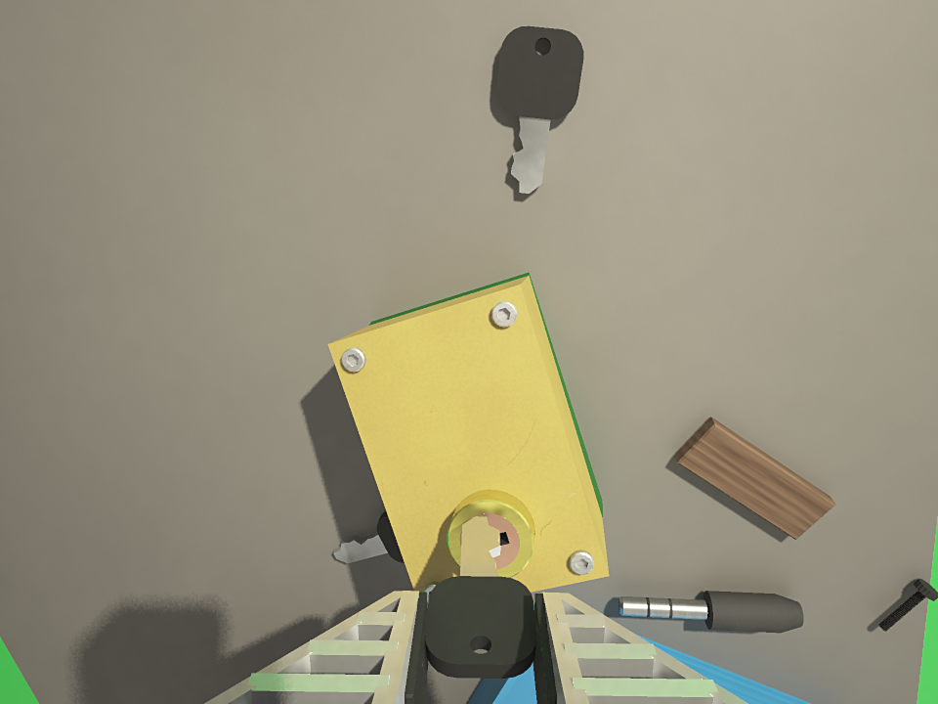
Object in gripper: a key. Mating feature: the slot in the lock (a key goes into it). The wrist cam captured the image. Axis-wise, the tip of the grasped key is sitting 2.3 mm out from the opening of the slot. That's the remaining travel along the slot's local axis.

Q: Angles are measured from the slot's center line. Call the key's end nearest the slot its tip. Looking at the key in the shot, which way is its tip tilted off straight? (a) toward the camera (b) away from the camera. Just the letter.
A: a
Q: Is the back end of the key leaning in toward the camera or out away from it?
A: away
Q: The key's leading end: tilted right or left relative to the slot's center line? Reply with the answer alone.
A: left
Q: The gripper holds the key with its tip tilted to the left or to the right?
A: The tip is tilted to the left.
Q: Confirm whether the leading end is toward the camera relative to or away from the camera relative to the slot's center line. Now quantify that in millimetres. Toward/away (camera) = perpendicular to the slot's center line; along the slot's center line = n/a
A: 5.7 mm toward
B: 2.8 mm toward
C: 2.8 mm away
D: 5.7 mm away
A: A
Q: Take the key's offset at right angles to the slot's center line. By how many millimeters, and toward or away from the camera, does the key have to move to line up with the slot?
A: 5.7 mm away from the camera.
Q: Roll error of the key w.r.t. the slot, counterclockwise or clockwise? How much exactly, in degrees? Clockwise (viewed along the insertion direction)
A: 19° clockwise
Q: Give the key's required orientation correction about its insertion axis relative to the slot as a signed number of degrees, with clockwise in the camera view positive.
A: -19°
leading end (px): (481, 520)
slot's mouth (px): (489, 541)
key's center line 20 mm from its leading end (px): (480, 584)
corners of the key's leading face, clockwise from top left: (475, 516), (486, 516), (486, 525), (475, 525)
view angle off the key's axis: 41°
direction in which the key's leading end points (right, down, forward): [0.02, -0.43, 0.90]
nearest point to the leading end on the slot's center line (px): (488, 546)
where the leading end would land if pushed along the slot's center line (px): (482, 516)
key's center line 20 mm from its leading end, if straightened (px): (468, 563)
